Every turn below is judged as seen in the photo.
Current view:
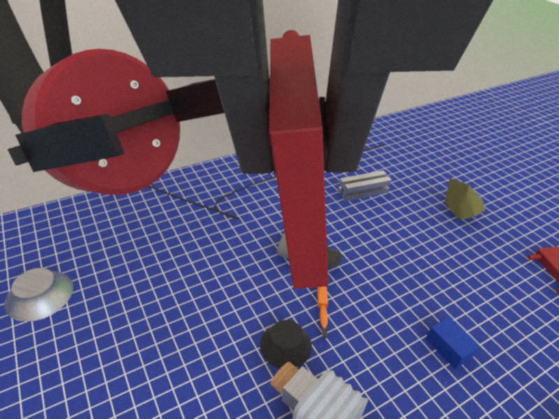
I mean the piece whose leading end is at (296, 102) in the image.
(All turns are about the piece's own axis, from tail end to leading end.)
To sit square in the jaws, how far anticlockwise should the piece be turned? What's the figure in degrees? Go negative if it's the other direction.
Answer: -4.4
